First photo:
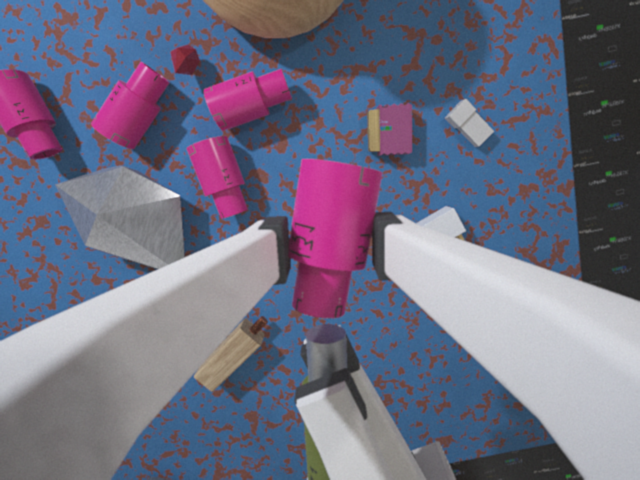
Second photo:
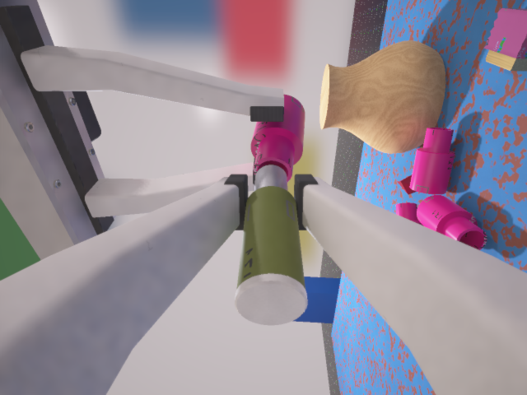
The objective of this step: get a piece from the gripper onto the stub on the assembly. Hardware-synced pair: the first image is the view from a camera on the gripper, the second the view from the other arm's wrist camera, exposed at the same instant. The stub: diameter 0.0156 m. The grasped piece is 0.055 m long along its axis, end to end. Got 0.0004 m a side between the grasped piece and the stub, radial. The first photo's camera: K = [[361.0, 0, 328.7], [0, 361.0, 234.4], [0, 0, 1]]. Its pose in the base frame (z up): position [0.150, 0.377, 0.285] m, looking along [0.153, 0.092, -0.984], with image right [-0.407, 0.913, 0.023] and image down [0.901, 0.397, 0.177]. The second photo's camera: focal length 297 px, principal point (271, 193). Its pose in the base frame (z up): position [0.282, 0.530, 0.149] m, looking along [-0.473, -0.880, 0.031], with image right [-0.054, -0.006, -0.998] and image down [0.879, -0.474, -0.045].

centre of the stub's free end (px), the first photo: (325, 333)
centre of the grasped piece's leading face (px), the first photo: (318, 308)
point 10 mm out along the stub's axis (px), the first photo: (324, 309)
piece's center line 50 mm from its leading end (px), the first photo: (339, 178)
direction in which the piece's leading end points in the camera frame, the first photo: [-0.16, 0.98, 0.11]
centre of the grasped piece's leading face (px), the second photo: (272, 172)
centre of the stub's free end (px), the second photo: (271, 178)
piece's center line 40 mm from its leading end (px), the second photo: (280, 128)
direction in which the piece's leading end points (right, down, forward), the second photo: [-0.11, 0.73, -0.68]
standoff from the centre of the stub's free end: 10.0 mm
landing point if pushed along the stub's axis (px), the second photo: (272, 183)
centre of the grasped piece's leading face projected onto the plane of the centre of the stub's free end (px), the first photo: (319, 332)
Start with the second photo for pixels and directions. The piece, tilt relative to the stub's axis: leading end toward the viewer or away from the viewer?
away
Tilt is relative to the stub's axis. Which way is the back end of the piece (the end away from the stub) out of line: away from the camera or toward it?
Toward it
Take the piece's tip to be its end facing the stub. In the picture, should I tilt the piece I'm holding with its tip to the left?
No
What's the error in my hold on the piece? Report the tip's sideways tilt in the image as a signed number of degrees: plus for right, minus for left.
-7°
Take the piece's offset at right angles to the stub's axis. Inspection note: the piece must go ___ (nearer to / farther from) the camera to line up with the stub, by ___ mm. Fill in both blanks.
Nearer to, 2.5 mm
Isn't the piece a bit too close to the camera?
No
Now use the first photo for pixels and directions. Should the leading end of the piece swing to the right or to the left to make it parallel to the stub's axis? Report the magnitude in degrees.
right, 12°
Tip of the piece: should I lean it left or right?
Right.
